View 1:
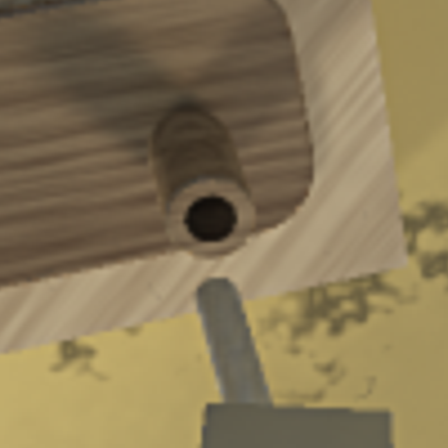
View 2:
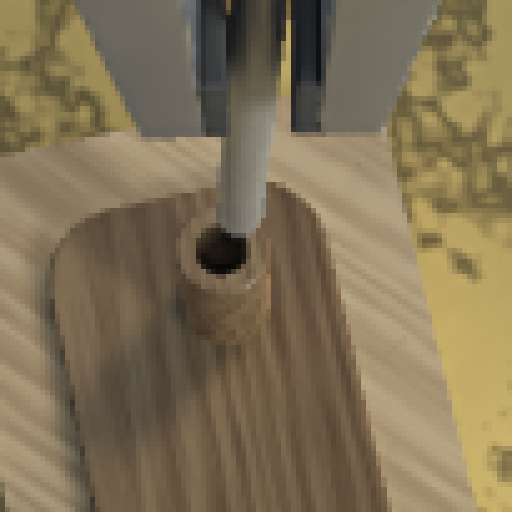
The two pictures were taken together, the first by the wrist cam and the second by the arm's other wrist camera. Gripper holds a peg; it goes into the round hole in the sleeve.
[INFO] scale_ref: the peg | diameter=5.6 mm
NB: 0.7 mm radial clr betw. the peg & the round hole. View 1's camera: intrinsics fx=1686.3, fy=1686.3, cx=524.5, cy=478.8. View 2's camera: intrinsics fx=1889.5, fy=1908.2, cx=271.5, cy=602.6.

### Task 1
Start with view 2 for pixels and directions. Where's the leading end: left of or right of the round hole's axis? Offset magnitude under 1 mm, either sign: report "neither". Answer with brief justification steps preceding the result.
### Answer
Leading end at x=239, y=214, round hole at x=221, y=249
Gap along the axis ≈ 15.6 mm
Pushed straight in, it lands at x=242, y=259
Its miss has a component of 20.1 px right
Scale that way ≈ 7.75 px/mm
Offset = 20.1 / 7.75 = 2.6 mm
Answer: Right
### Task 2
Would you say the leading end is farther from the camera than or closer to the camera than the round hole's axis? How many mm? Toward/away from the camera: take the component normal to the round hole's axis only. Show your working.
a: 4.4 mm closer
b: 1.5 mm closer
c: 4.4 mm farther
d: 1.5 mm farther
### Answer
View 2: leading end at x=239, y=214, round hole at x=221, y=249
View 1: leading end at x=216, y=295, round hole at x=211, y=219
Let g be the gap along the axis, d the offset away from view 2's camera, and s the offset to the right in view 2
s ≈ 2.6 mm
In view 2 it looks 3.8 mm out along the axis: 0.34 g + 0.94 d - 0.01 s = 3.8
In view 1 it looks 9.3 mm out along the axis: 0.47 g + 0.16 d + 0.87 s = 9.3
Solving: g = 15.5 mm, d = -1.5 mm
Answer: b
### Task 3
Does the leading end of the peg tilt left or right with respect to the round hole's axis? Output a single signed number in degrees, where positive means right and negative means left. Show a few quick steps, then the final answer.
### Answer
Leading end at x=239, y=214
30 mm back along its center line: x=250, y=103
If it were straight, that would be at x=231, y=109
The difference has a component of 18.8 px right
At about 9.51 px/mm, that's 18.8 / 9.51 = 2.0 mm
Its rear end leans asin(2.0 / 30) = 4° that way, so its leading end points left
Answer: -4
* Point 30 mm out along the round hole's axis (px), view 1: x=245, y=335
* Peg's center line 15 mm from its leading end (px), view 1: x=236, y=364
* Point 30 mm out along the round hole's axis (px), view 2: x=212, y=156
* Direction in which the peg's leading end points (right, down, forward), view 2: [-0.05, 0.19, 0.98]
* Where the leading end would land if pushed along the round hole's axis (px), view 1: x=200, y=237
